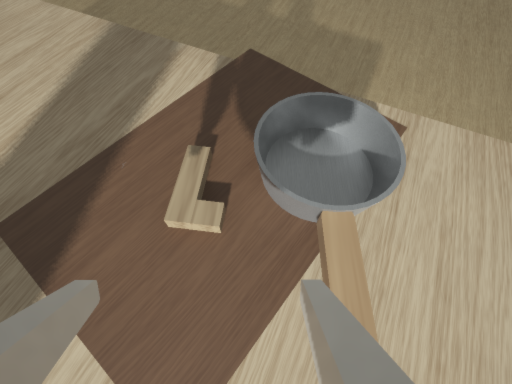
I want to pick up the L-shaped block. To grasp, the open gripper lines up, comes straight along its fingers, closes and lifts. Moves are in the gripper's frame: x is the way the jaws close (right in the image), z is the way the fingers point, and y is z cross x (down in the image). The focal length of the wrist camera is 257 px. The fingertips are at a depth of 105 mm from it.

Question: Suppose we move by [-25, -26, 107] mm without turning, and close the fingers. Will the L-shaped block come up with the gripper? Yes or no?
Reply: No
